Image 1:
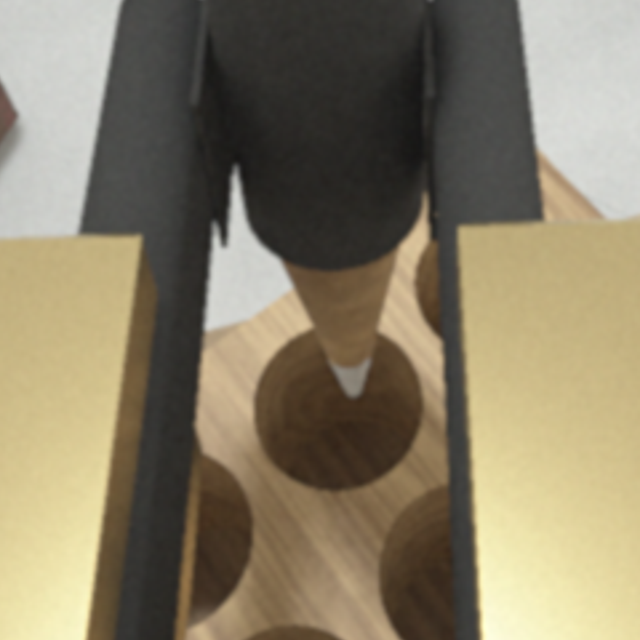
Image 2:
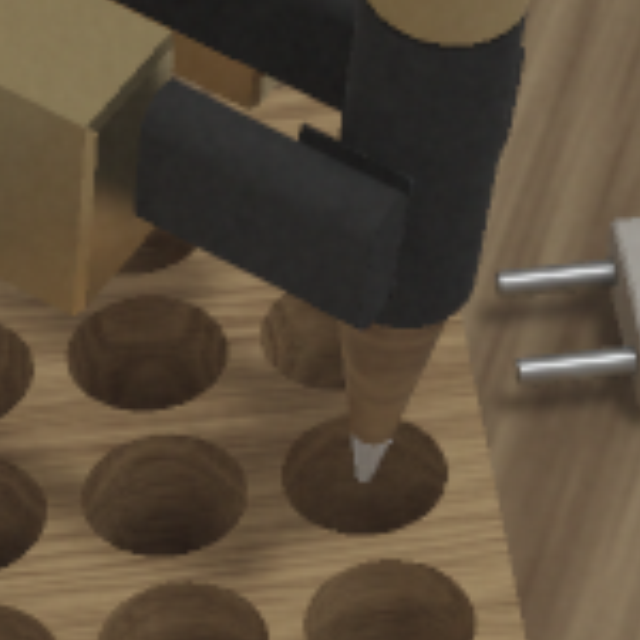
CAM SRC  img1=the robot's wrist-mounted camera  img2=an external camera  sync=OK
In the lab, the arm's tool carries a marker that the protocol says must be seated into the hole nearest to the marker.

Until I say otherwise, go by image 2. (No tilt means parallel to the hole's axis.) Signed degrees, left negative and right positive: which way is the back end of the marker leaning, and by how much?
+7°

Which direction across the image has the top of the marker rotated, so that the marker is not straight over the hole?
Right

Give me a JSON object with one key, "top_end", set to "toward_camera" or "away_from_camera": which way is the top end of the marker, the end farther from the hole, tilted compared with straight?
{"top_end": "toward_camera"}

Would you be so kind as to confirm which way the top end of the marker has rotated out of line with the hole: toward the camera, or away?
Toward

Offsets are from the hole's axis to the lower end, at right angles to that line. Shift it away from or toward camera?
Away

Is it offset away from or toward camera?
Toward
